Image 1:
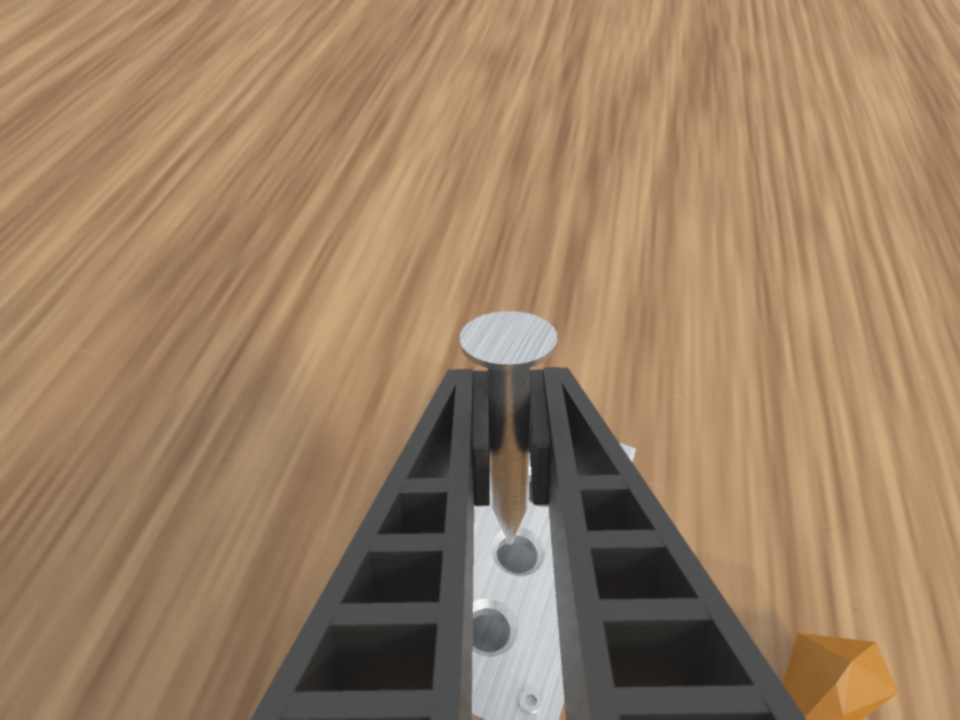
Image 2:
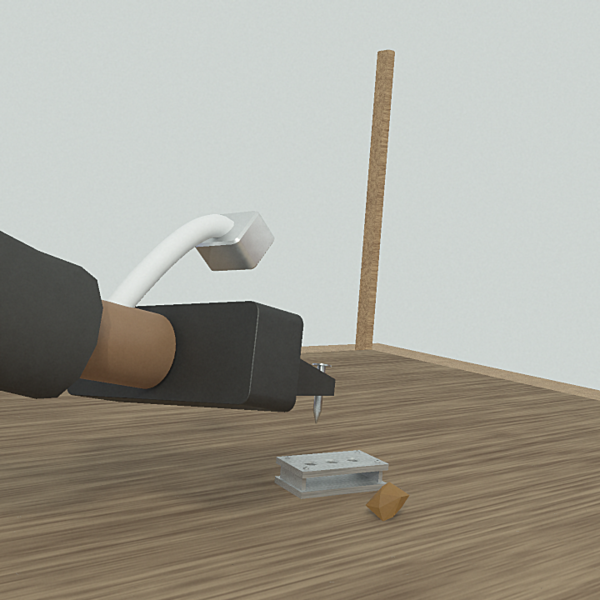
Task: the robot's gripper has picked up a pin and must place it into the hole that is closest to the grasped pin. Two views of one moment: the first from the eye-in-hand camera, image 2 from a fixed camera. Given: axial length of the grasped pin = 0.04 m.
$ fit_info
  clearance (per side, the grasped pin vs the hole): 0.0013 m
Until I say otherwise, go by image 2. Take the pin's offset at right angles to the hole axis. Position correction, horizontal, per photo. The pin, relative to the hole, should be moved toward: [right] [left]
Left
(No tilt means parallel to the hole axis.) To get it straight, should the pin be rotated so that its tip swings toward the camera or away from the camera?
Away from the camera
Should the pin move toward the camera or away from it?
toward
